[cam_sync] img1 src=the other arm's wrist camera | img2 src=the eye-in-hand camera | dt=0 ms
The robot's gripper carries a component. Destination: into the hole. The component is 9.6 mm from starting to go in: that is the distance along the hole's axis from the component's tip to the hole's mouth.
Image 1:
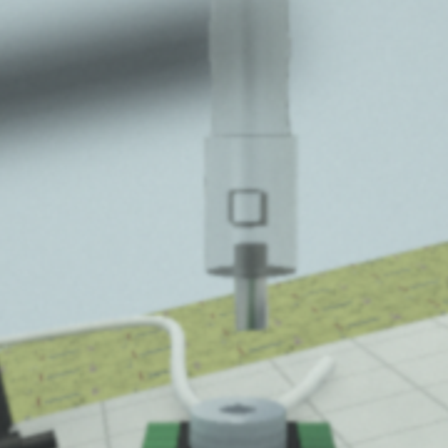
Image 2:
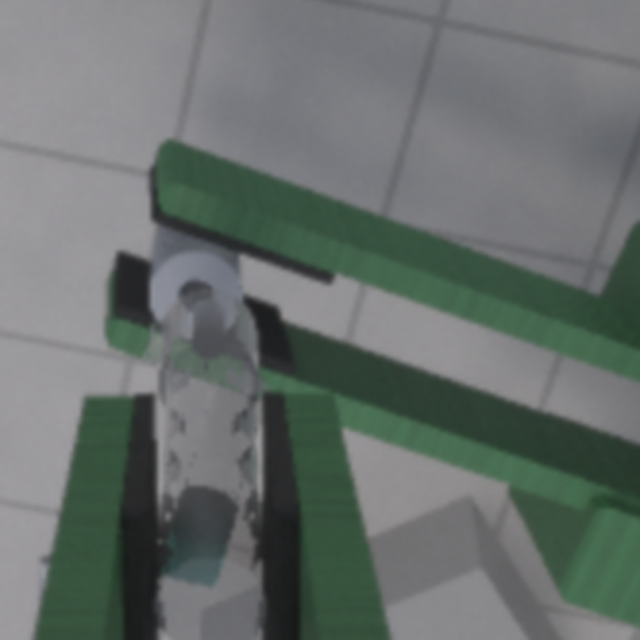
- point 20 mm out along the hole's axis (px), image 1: [237, 235]
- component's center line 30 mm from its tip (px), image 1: [250, 52]
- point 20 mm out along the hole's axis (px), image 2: [195, 356]
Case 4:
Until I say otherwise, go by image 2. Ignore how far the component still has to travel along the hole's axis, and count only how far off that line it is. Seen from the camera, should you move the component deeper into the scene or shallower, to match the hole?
Deeper
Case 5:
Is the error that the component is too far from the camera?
No
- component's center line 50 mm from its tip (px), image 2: [210, 515]
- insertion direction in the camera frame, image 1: [0.01, 0.98, 0.18]
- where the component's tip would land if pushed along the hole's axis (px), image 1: [251, 410]
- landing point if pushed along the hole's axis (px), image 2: [207, 287]
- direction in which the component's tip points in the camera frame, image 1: [0.01, 0.98, 0.18]
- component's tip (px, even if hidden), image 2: [208, 314]
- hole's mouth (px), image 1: [238, 408]
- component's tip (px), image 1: [251, 327]
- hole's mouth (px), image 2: [196, 296]
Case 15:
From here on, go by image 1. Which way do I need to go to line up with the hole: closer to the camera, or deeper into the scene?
Deeper into the scene.
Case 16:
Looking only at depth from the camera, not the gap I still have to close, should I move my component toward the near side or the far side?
Toward the far side.
